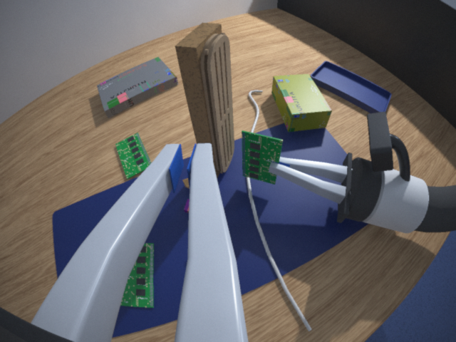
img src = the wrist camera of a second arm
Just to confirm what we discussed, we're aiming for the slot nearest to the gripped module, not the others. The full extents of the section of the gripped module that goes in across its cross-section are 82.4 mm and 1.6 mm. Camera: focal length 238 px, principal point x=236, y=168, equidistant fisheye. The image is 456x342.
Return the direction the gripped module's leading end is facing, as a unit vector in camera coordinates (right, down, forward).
[-0.94, -0.25, 0.23]
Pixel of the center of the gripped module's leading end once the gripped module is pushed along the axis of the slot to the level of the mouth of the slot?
x=223, y=150
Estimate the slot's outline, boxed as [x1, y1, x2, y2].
[221, 125, 226, 168]
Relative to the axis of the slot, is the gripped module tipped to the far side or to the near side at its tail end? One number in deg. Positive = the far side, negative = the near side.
-2
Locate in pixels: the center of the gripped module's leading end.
x=242, y=155
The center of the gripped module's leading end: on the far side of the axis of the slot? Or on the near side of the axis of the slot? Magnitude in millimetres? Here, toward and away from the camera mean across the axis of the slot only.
Hard to tell from this view: probably between 8.0 mm to the near side and 12.0 mm to the far side. A closer look or another angle would help.
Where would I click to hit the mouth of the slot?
x=224, y=149
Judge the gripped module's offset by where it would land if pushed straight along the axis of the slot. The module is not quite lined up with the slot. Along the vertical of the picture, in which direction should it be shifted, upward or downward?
Upward
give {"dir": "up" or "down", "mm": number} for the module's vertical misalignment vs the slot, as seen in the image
{"dir": "down", "mm": 2.0}
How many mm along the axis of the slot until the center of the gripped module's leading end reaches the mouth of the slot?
24.4 mm
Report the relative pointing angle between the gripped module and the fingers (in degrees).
3°
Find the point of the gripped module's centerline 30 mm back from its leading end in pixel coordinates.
x=266, y=161
